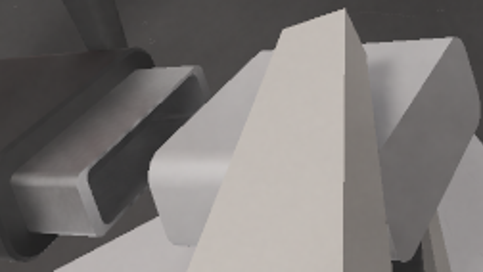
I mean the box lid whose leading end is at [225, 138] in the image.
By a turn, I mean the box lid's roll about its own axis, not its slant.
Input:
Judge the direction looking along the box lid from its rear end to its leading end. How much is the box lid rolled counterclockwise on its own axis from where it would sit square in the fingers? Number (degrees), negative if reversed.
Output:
-13.2
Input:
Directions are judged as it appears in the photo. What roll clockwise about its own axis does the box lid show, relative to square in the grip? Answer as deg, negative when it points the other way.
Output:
13.2
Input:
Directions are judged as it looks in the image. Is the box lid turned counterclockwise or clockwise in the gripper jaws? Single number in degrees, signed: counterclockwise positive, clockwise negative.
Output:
-13.2
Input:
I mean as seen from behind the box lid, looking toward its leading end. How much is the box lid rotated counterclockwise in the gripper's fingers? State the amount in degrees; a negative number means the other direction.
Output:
-13.2
